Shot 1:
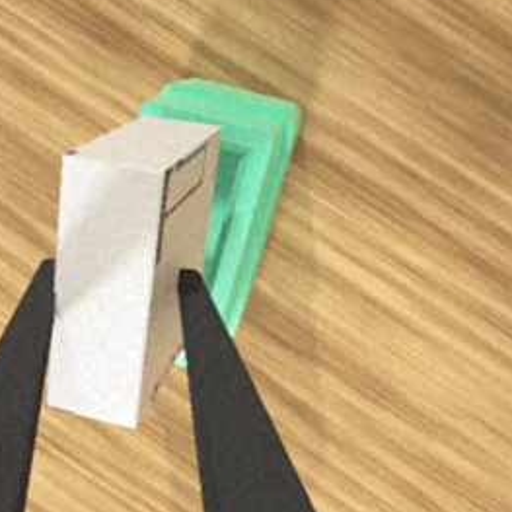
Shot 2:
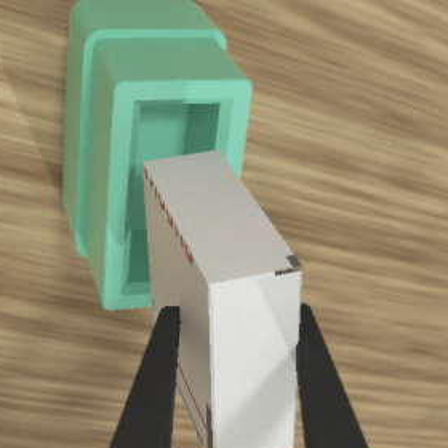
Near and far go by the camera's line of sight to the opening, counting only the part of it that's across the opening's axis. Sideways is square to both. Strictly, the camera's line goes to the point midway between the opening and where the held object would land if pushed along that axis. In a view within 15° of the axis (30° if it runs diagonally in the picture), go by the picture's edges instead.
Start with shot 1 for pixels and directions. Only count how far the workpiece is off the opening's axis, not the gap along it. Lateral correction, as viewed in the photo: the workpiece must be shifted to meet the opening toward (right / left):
Left

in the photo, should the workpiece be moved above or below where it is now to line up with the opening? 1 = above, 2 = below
2

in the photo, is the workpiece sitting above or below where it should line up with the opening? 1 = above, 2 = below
1

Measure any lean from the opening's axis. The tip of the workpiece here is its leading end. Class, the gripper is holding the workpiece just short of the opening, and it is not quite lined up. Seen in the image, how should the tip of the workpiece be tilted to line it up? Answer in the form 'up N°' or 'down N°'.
down 2°

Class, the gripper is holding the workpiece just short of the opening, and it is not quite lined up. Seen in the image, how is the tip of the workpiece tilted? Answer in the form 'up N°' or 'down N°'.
up 2°

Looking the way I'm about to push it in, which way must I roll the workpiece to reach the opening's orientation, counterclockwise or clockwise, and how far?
Clockwise, 7°.
